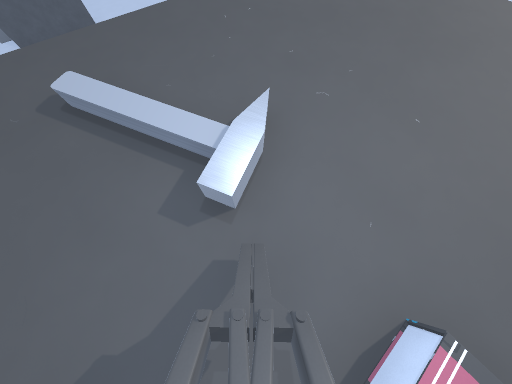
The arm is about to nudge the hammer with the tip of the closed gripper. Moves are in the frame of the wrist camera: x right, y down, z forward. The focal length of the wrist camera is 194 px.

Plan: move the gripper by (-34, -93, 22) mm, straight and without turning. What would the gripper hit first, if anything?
The hammer

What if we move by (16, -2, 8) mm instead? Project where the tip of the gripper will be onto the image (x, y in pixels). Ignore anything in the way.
(275, 244)

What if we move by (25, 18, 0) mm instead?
(290, 276)
